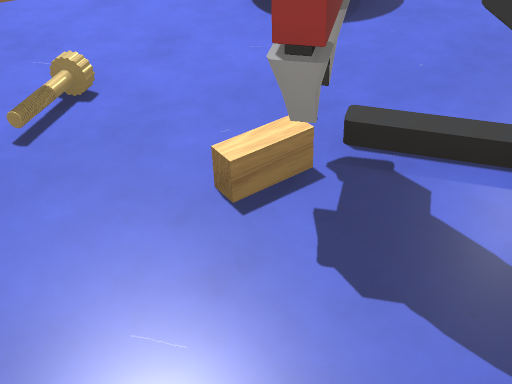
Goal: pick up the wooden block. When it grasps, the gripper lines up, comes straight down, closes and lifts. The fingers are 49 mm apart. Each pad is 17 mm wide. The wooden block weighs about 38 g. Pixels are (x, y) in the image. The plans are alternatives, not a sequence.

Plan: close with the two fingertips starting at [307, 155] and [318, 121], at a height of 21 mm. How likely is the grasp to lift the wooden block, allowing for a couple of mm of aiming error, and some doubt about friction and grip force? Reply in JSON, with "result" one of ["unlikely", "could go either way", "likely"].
{"result": "unlikely"}

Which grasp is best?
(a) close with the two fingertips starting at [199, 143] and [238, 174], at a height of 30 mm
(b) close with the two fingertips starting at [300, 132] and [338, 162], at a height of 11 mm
(a)

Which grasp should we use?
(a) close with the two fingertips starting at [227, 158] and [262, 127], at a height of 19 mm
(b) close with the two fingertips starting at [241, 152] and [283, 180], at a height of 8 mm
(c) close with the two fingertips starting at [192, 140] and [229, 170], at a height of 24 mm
(b)

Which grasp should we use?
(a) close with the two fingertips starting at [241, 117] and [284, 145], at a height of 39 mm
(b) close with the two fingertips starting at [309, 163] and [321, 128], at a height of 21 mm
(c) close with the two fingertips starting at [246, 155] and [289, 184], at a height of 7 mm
(c)

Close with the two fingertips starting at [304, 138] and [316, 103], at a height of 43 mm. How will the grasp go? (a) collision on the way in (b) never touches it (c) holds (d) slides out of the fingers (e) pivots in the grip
b

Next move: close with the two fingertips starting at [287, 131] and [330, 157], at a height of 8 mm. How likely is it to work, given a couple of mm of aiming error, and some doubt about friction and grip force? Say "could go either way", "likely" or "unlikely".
could go either way
